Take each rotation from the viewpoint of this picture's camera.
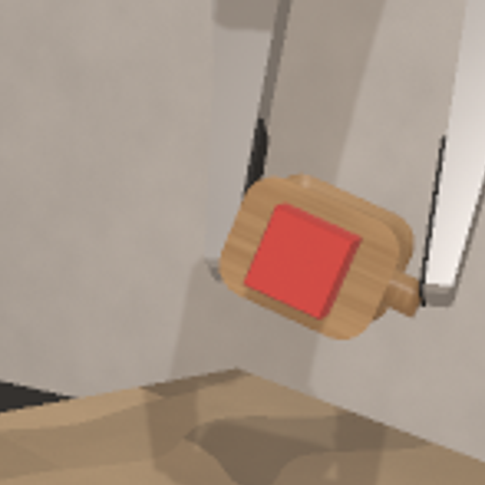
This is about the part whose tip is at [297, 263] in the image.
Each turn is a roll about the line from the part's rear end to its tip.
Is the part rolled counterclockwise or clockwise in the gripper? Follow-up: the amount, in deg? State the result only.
clockwise, 18°
